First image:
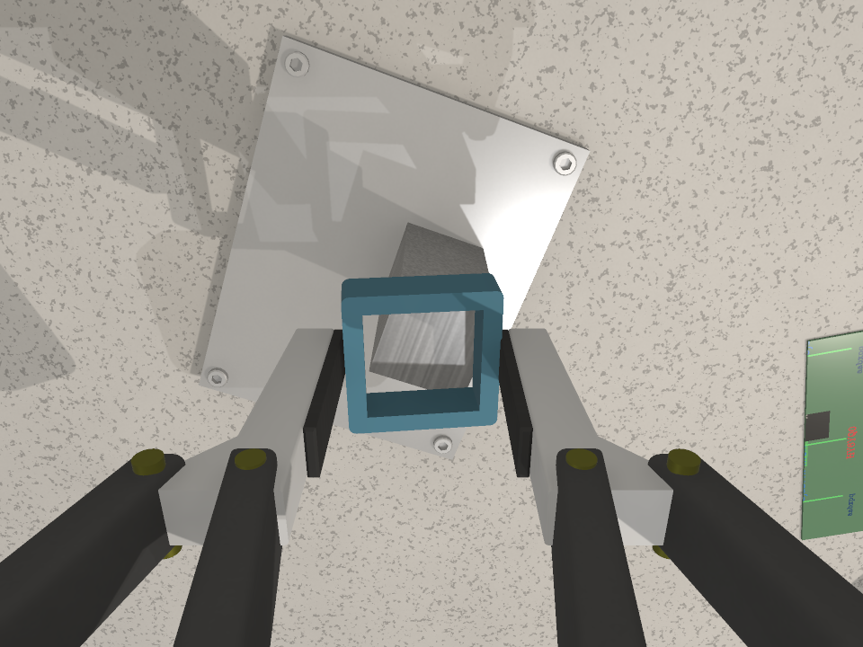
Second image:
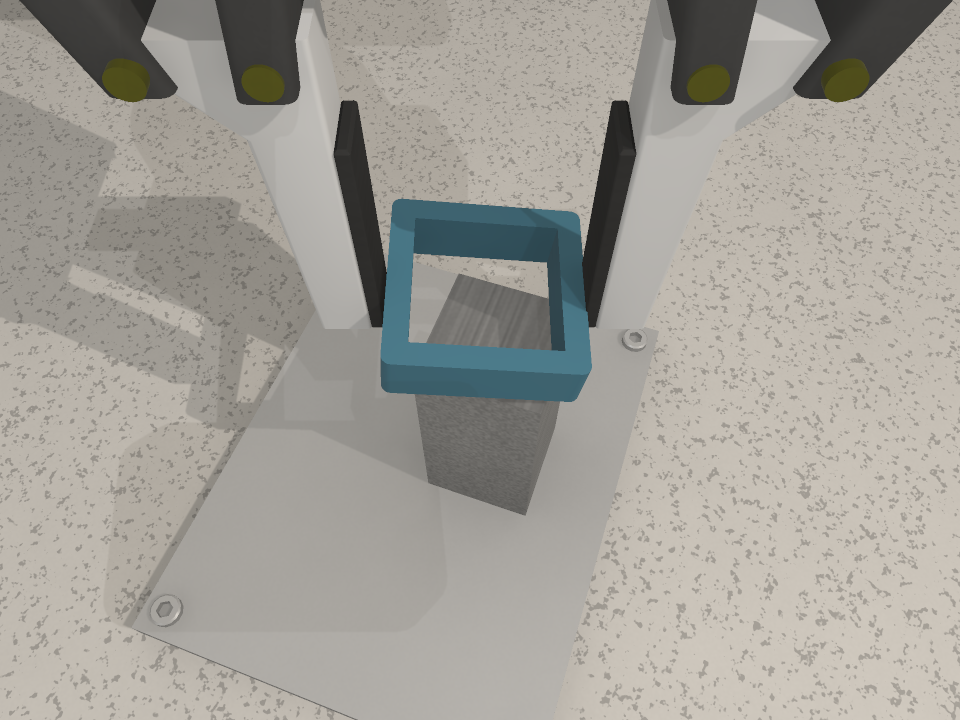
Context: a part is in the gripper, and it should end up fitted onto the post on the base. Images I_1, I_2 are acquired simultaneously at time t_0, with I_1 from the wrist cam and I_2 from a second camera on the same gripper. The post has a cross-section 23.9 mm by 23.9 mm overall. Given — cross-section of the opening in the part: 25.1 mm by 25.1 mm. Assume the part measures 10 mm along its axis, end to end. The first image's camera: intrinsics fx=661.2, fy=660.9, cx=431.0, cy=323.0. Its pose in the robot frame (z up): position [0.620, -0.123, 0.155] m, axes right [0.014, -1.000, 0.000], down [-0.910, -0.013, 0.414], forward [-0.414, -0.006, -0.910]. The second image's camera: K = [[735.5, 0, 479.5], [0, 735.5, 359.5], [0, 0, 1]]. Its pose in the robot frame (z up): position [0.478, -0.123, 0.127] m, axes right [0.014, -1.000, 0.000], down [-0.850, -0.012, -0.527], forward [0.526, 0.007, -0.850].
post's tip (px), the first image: (432, 344)
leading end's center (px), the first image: (419, 343)
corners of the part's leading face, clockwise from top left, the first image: (341, 278), (495, 272), (488, 400), (349, 408)
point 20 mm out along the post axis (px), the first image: (432, 386)
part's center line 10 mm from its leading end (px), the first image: (423, 365)
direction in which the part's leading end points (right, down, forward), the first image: [-0.11, -0.45, 0.89]
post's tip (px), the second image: (497, 339)
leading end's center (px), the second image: (480, 314)
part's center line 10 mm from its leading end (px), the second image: (487, 282)
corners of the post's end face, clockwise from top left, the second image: (458, 273), (578, 307), (540, 414), (411, 373)
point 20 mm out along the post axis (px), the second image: (499, 270)
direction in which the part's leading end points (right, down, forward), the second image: [-0.11, 0.49, 0.87]
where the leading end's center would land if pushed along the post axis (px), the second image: (480, 328)
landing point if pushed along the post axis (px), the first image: (419, 334)
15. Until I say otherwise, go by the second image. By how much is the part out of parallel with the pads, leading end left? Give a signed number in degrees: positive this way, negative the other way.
6.2
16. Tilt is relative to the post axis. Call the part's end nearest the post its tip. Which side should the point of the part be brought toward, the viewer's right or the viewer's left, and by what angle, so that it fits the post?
The viewer's right, 6.3°
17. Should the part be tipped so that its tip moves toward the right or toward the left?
Its tip should move toward the right.
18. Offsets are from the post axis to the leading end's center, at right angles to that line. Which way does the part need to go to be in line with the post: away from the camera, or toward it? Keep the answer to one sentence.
It needs to go toward the camera.
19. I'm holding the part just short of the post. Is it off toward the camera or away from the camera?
It's off away from the camera.
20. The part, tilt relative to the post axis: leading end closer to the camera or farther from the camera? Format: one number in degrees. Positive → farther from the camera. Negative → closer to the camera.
2.2
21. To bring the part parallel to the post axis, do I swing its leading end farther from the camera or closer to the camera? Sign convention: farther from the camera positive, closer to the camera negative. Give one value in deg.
-2.2
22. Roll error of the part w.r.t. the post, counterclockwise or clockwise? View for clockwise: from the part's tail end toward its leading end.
counterclockwise
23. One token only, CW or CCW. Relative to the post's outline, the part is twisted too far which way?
CCW
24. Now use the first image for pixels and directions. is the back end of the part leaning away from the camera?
yes
